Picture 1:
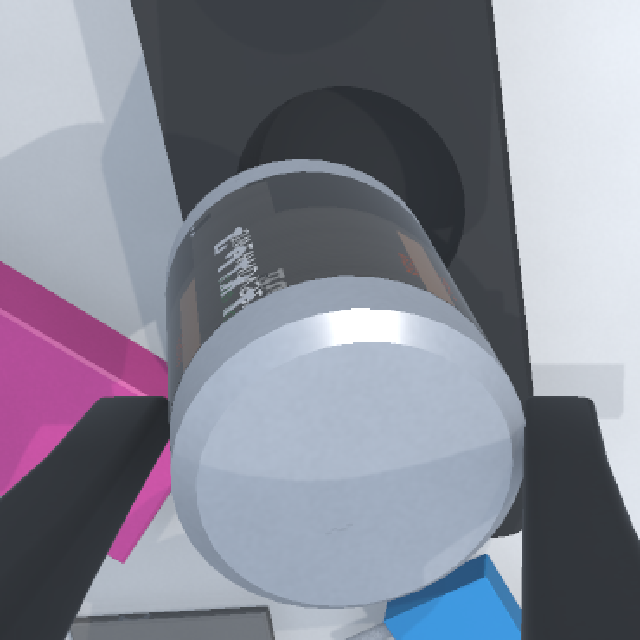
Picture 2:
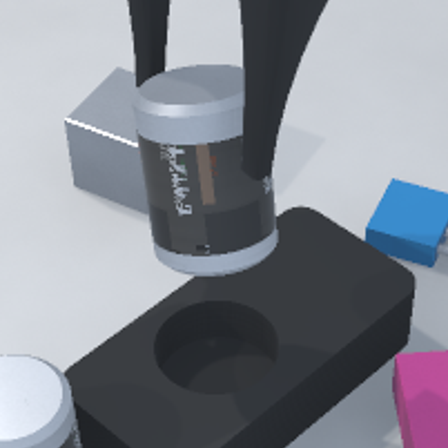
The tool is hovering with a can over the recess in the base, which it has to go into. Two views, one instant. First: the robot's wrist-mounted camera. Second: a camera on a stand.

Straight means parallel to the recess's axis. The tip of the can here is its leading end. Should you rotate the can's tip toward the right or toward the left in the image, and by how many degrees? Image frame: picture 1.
Toward the right, 17°
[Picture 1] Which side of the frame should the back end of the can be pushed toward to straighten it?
Left
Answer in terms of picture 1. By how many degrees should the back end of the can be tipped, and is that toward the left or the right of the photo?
17°, toward the left.
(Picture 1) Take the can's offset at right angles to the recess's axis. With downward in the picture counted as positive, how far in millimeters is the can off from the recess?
+1 mm
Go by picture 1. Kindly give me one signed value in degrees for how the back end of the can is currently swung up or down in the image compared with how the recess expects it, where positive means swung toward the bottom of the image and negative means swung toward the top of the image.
+8°
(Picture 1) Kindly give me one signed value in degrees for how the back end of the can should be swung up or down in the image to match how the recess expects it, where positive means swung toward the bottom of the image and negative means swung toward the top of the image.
-8°
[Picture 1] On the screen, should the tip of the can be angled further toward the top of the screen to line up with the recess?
No
